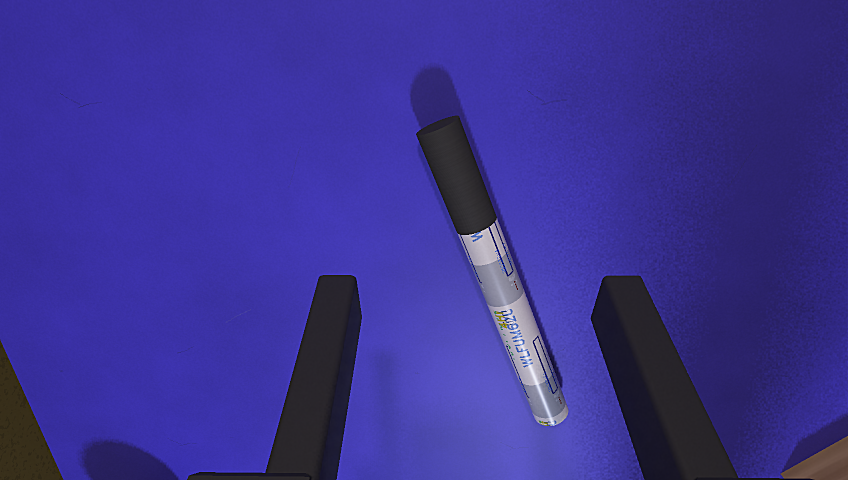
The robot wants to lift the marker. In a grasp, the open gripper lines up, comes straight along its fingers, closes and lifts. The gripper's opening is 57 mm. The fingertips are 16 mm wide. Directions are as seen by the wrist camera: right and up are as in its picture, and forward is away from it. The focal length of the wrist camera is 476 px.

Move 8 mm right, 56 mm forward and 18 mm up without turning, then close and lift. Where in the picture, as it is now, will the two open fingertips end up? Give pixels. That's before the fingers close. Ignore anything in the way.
(404, 226) and (561, 226)

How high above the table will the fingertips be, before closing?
16 mm

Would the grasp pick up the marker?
No.

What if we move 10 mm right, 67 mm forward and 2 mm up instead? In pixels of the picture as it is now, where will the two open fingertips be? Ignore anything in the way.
(409, 270) and (558, 270)

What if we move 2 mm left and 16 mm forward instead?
(360, 287) and (565, 288)

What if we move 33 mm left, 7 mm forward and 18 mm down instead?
(236, 360) and (457, 361)

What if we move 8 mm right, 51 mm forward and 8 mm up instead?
(403, 254) and (565, 253)
